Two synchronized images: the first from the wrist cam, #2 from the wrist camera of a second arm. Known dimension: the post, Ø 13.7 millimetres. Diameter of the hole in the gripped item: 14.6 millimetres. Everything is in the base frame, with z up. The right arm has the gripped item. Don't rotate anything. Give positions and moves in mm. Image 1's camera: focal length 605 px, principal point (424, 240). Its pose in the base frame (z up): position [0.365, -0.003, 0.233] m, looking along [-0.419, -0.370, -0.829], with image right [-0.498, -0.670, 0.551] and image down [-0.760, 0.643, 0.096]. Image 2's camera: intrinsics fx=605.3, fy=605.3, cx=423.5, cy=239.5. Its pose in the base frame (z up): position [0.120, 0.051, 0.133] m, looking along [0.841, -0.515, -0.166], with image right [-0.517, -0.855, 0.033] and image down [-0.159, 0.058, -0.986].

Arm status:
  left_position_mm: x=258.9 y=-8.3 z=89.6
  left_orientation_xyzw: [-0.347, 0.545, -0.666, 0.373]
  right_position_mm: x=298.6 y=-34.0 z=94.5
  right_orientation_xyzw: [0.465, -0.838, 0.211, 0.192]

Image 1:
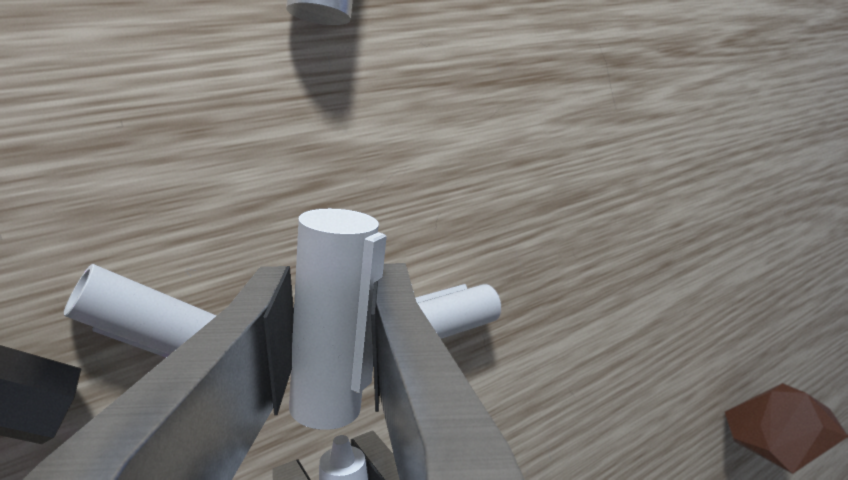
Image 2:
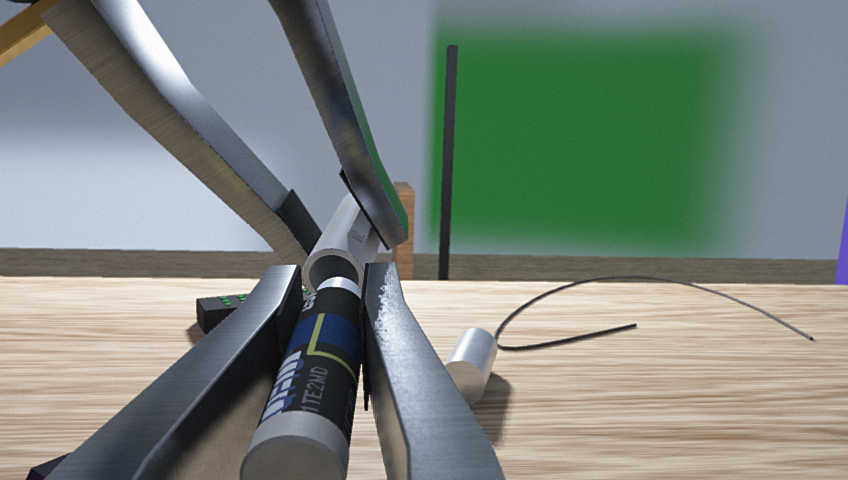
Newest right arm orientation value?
[0.465, -0.838, 0.211, 0.192]
